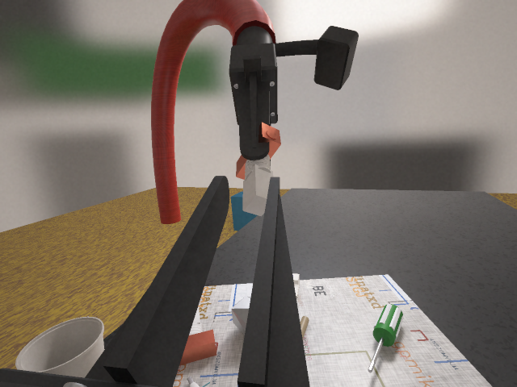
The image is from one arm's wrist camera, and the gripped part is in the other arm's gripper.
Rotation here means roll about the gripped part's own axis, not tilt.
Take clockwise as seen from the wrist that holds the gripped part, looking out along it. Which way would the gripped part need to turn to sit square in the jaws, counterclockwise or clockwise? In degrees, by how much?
Clockwise, 32°

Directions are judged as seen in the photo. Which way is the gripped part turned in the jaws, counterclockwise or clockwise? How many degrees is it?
Clockwise, 32°

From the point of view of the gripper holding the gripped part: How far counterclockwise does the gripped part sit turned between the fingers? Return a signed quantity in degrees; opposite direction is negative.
32

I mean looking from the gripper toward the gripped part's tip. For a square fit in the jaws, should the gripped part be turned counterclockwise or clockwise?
Clockwise
